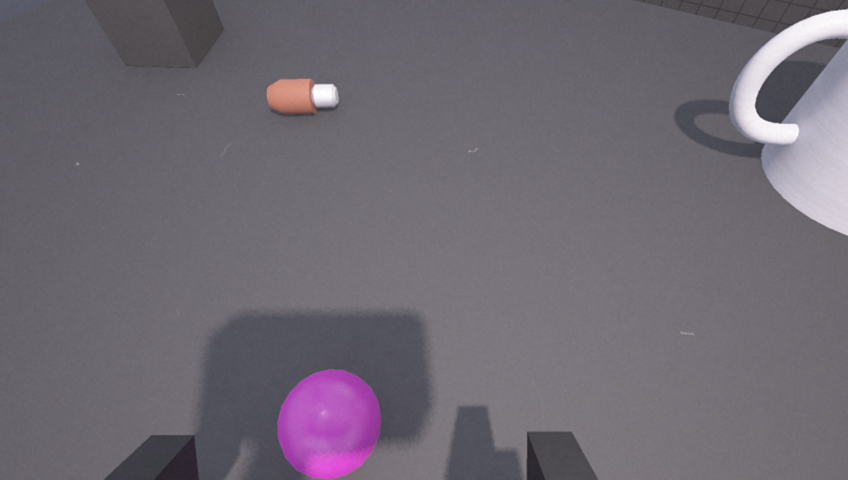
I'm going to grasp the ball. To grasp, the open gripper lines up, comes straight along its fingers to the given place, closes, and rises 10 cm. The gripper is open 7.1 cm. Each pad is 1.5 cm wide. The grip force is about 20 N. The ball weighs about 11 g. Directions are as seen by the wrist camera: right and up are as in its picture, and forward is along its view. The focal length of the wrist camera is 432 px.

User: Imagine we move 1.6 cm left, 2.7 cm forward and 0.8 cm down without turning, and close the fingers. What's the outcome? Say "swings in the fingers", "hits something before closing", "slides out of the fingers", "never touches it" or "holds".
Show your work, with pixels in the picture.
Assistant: Open fingertips: [192, 442] and [446, 440]
Their height above the table: 3.5 cm
Way in: clear.
Between the pads: nothing. They close 0.4 cm short of it.
Answer: never touches it
